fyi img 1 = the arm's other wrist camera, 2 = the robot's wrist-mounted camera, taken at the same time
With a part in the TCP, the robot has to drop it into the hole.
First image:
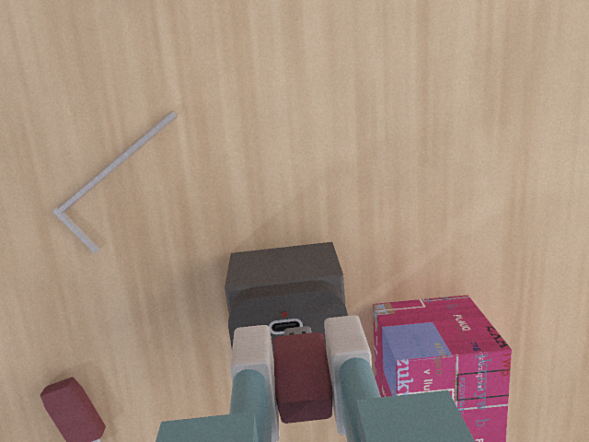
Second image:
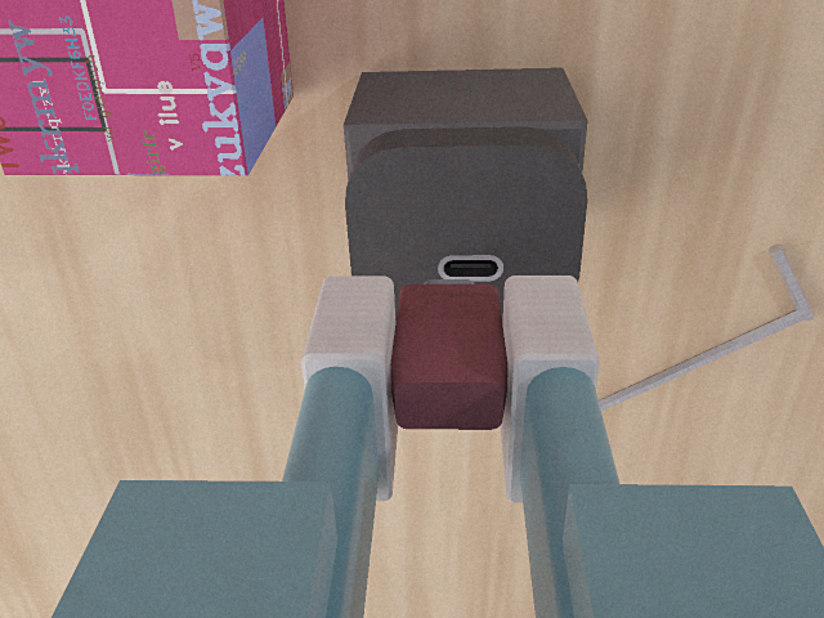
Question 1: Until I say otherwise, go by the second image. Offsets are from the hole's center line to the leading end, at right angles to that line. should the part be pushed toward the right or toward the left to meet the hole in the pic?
toward the right

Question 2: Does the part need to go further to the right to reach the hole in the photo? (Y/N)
Y

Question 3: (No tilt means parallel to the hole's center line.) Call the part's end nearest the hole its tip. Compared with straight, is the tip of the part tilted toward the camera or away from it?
The tip is tilted 6° away from the camera.

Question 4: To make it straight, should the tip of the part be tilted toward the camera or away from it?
The tip should be tilted 6° toward the camera.

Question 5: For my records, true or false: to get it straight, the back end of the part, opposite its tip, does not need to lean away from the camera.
False

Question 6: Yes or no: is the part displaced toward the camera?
No

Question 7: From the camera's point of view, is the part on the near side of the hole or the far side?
The far side.

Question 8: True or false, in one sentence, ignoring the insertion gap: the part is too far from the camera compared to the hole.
True, it is too far from the camera.
